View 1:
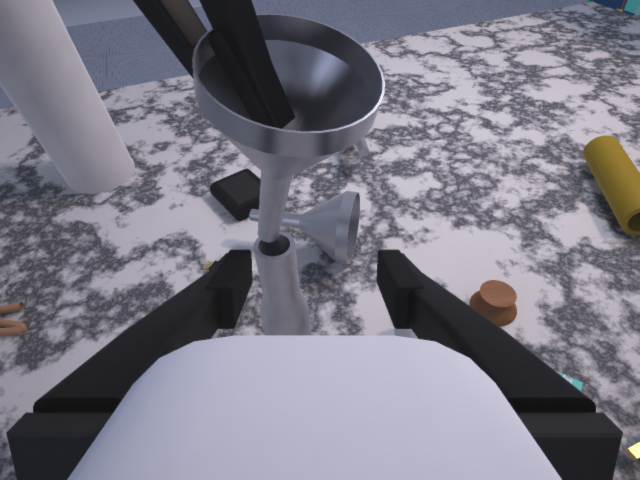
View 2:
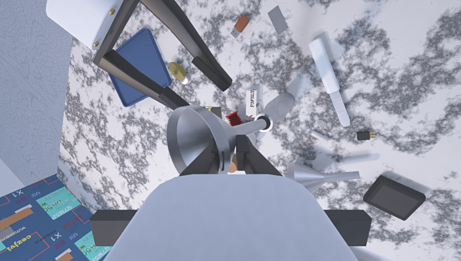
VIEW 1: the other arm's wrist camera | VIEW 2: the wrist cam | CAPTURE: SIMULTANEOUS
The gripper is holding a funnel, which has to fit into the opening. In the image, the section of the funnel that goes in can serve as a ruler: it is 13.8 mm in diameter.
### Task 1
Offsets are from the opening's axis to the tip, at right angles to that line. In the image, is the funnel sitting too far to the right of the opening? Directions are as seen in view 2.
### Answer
Yes
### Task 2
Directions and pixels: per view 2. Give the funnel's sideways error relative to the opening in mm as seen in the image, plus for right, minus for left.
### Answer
+1.1 mm
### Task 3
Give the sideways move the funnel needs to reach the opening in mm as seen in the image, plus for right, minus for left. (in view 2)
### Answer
-1.1 mm
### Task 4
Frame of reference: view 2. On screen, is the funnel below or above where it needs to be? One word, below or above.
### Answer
above
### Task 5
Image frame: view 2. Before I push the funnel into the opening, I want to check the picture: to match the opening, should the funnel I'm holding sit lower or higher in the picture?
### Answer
lower
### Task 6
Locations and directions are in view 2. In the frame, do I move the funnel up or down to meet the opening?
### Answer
down
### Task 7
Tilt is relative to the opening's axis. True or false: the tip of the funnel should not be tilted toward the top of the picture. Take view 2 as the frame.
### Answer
False
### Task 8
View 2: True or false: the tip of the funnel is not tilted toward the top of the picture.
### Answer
True
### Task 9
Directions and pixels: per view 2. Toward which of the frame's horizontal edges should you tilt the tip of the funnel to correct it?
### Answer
Toward the top edge
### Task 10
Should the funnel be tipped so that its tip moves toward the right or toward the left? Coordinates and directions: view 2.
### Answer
Its tip should move toward the left.
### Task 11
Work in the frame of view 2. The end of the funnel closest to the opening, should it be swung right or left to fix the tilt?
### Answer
It should be swung left.
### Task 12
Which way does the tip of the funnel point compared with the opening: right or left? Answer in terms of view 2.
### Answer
Right
